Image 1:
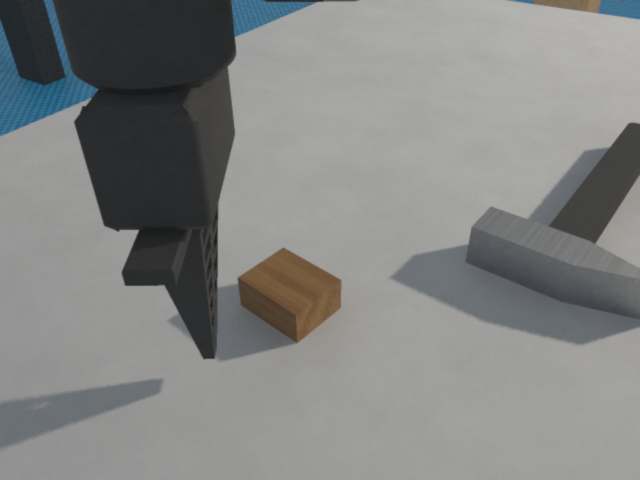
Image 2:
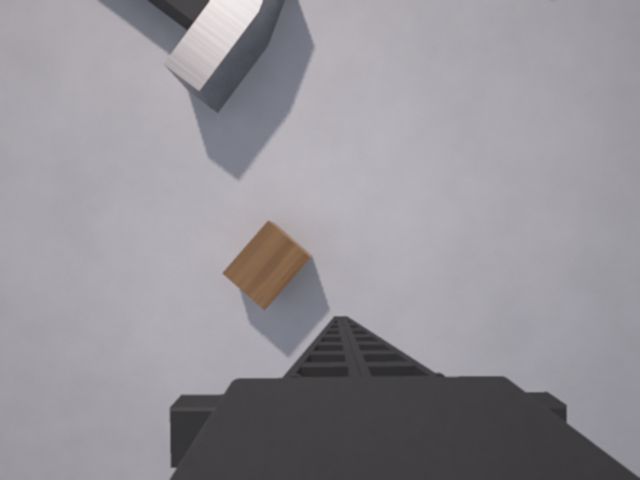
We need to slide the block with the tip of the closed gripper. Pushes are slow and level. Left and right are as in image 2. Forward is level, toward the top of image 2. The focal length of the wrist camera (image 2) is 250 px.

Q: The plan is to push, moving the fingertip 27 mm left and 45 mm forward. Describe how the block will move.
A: It slides, and turns counterclockwise by about 35° (seen from above).
